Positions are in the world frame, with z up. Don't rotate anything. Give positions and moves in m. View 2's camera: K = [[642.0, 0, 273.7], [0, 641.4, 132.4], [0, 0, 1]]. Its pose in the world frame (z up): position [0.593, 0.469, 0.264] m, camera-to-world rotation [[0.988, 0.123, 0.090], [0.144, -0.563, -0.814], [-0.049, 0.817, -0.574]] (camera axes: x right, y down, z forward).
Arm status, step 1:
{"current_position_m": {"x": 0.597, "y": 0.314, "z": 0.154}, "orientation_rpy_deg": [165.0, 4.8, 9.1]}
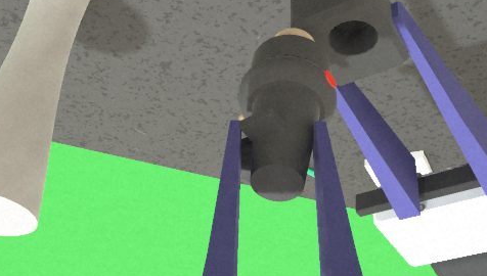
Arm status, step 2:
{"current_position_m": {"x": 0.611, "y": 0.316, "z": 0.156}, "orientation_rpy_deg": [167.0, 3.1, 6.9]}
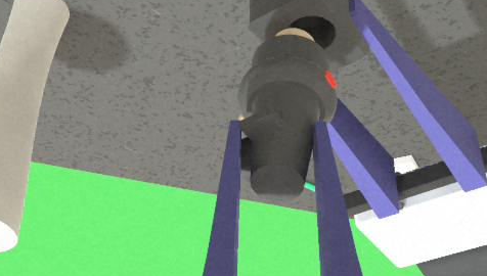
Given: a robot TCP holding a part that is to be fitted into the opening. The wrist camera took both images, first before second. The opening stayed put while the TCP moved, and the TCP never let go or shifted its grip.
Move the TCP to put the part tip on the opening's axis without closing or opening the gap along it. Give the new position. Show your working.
Now at {"x": 0.611, "y": 0.316, "z": 0.156}
Move by {"x": 0.006, "y": 0.003, "z": 0.000}
x: 0.611 + 0.006 = 0.617
y: 0.316 + 0.003 = 0.319
z: 0.156 + 0.000 = 0.156
=> {"x": 0.617, "y": 0.319, "z": 0.156}
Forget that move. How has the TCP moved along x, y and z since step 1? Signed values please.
{"x": 0.014, "y": 0.002, "z": 0.002}
